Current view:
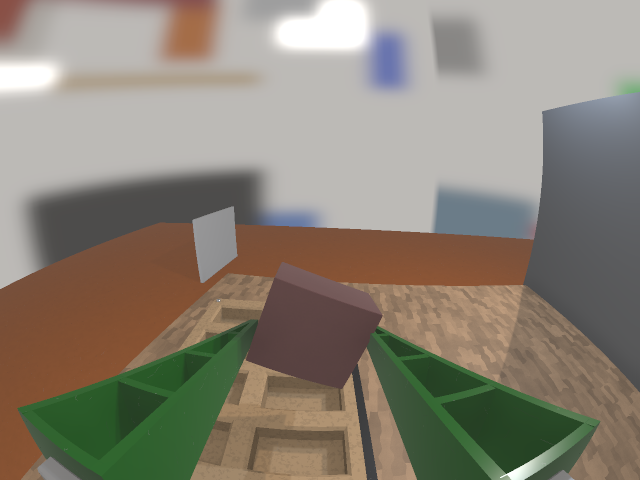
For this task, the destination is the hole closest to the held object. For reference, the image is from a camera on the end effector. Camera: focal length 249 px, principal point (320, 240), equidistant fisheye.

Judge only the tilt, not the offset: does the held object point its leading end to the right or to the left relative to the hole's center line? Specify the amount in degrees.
left, 22 deg
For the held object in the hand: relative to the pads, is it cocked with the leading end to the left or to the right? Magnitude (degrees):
left, 21 deg
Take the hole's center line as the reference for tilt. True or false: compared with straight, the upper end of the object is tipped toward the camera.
False
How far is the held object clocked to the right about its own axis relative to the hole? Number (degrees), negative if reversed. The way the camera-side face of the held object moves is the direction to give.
1
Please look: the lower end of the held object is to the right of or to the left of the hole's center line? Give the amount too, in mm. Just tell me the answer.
left, 2.7 mm
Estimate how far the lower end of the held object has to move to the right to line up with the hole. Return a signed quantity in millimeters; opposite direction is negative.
2.7
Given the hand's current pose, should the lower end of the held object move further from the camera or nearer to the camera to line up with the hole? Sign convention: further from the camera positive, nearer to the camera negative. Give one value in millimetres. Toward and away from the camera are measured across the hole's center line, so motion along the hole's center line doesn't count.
11.3
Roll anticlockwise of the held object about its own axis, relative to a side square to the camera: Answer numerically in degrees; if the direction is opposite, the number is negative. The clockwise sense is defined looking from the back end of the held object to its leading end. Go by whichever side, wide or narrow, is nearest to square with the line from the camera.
11
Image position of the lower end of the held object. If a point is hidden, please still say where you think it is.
(296, 360)
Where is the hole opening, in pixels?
(301, 391)
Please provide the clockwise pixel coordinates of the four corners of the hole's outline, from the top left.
(267, 373), (339, 376), (342, 408), (259, 405)
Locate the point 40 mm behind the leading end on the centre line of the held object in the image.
(322, 301)
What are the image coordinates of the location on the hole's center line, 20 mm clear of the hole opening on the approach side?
(301, 372)
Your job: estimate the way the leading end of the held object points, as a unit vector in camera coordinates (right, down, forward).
[-0.37, 0.92, 0.12]
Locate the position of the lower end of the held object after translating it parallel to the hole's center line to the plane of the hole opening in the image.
(298, 403)
